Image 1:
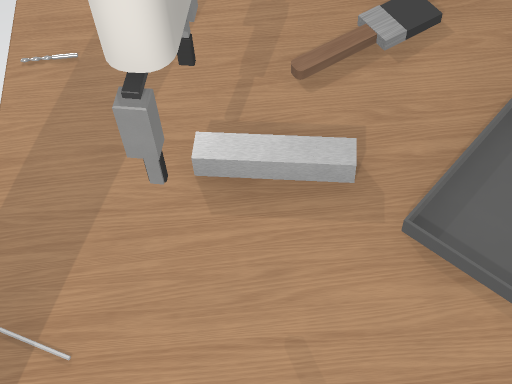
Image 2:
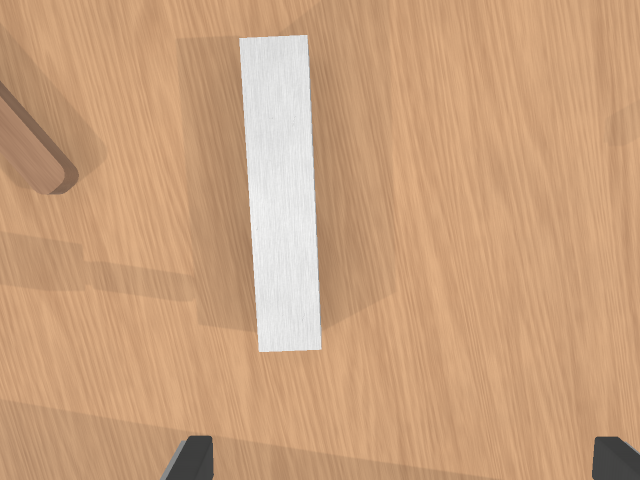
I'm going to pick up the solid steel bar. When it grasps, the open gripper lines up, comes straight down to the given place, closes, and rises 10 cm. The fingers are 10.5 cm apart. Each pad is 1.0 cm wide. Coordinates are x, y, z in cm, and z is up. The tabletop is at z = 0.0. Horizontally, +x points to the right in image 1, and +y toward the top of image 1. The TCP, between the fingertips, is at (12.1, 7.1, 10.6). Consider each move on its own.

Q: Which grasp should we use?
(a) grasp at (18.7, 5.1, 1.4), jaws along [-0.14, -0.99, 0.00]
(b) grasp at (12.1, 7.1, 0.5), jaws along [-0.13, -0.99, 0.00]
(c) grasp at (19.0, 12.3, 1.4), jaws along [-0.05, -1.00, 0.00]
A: (c)

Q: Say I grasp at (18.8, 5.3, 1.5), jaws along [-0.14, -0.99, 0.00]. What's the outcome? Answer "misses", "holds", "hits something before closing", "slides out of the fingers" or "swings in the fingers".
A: hits something before closing
